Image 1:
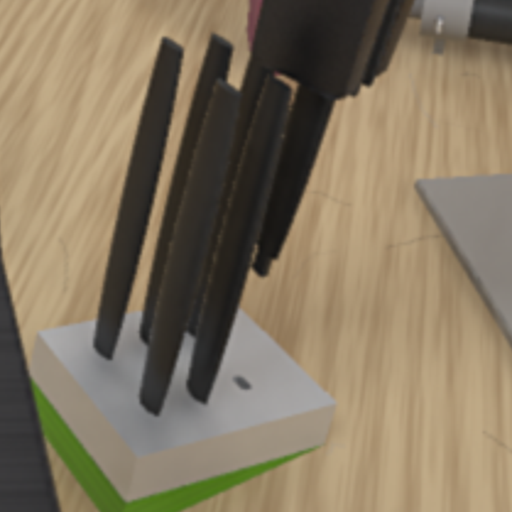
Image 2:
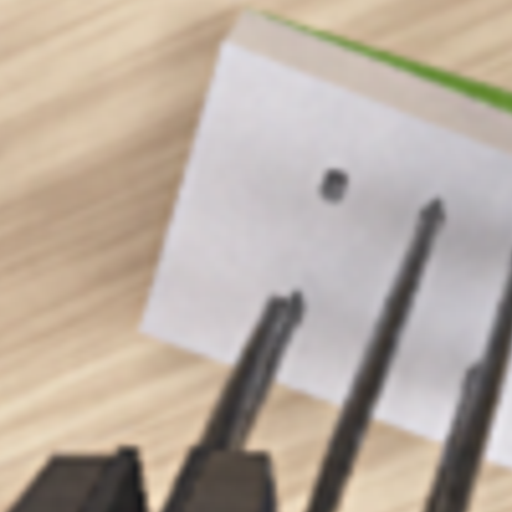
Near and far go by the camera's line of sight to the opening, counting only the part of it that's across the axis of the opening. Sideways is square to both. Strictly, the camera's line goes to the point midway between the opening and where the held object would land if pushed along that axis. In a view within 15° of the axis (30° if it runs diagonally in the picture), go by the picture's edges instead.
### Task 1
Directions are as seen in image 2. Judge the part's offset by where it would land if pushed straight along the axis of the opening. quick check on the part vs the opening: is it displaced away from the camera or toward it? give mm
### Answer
away from the camera, 3.5 mm
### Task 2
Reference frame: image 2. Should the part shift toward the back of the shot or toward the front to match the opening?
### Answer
Toward the front
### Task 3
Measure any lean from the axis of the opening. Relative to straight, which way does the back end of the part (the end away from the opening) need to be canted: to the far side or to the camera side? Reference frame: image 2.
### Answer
Far side
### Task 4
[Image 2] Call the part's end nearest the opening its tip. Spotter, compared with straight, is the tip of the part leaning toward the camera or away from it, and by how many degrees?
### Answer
Away from the camera, 4°
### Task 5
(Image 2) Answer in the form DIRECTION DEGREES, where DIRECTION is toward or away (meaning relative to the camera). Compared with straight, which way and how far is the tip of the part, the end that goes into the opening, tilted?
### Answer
away 4
